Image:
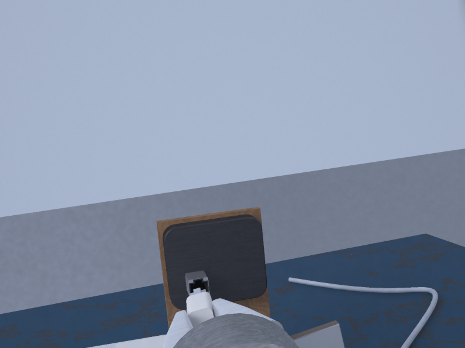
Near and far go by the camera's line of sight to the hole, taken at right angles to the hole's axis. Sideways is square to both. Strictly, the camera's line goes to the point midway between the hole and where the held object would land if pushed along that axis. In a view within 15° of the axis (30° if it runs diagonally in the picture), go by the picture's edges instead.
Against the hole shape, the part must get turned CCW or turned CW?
CW
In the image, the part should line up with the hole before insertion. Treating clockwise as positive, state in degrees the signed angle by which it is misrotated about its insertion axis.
-9°
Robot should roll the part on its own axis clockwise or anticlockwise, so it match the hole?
clockwise
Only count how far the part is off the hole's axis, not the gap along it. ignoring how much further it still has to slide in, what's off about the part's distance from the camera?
it's too far
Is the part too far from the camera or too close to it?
Too far from the camera, by 1.9 mm.
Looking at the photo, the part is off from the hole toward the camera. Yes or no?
No
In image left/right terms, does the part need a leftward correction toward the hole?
No
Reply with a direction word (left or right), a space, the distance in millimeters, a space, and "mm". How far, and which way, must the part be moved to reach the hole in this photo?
right 2.7 mm
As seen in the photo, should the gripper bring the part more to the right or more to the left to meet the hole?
It should bring it more to the right.
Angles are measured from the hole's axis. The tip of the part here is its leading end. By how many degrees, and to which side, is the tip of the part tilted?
6° to the right
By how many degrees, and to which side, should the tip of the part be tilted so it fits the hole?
6° to the left
